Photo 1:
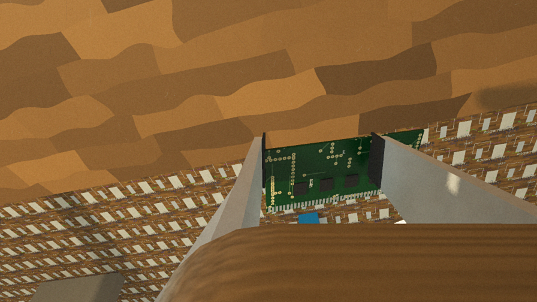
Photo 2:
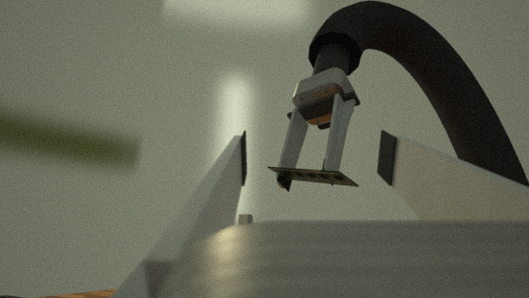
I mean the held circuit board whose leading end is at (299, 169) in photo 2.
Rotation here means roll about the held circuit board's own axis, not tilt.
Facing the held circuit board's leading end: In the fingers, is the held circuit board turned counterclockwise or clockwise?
Clockwise
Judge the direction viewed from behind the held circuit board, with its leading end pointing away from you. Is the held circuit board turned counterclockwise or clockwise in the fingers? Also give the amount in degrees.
Counterclockwise, 13°
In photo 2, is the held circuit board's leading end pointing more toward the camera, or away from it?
Toward
